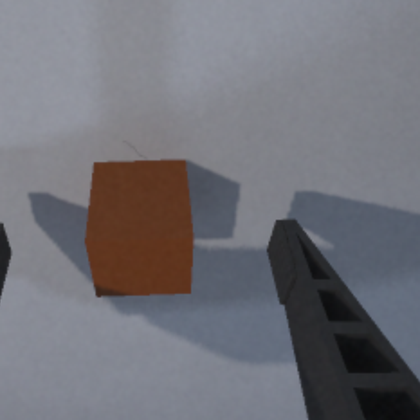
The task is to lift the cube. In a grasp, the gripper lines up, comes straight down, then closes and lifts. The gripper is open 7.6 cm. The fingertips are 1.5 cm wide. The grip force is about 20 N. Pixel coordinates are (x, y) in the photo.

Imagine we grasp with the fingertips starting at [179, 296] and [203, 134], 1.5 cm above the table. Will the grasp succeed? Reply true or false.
true
